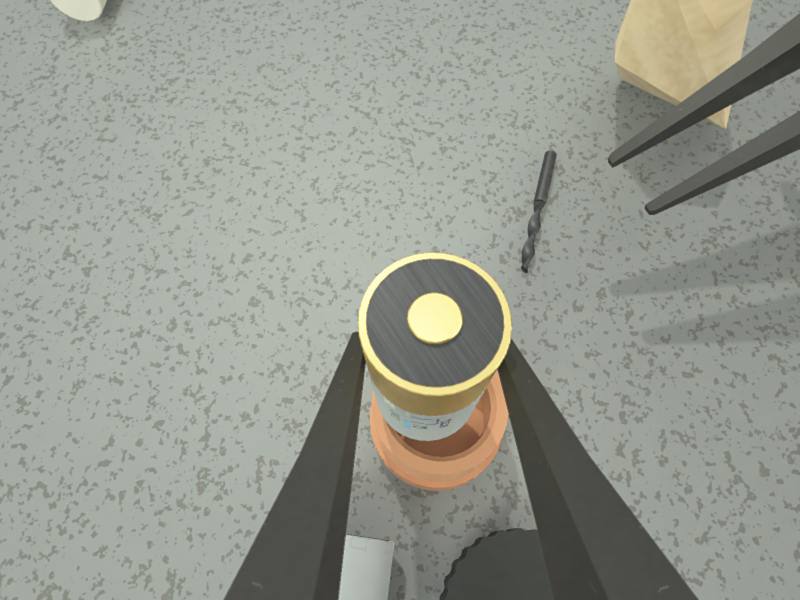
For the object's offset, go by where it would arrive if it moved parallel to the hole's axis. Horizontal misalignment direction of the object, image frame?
left
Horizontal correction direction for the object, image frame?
right
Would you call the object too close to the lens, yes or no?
No
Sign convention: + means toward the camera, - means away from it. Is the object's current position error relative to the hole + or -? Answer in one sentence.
The error is -.
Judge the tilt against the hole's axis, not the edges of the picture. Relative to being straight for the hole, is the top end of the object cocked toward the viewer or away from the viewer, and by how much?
Toward the viewer, 2°
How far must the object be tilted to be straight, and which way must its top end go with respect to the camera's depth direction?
2 degrees, top end away from the camera
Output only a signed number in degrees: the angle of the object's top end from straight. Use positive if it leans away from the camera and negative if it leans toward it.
-2
